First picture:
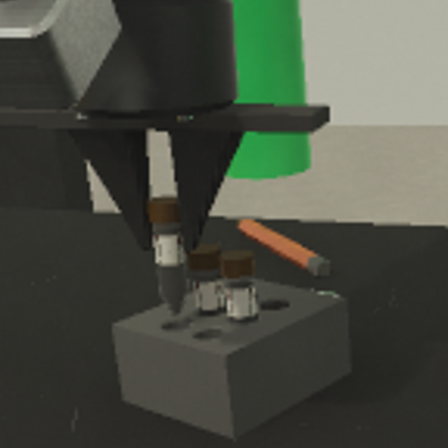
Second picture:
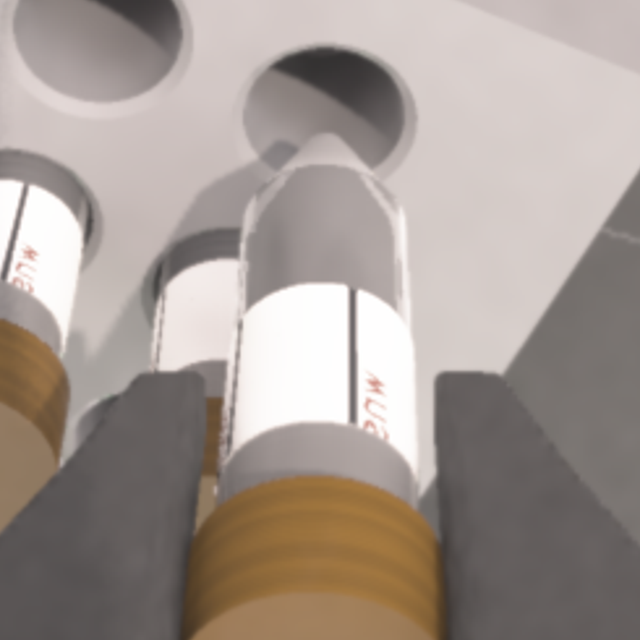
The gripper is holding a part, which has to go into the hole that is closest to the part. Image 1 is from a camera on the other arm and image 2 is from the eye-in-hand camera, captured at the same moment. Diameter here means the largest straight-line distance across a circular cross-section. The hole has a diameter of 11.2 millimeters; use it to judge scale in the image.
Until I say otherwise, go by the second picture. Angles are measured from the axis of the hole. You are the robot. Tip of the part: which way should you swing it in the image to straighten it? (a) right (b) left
b
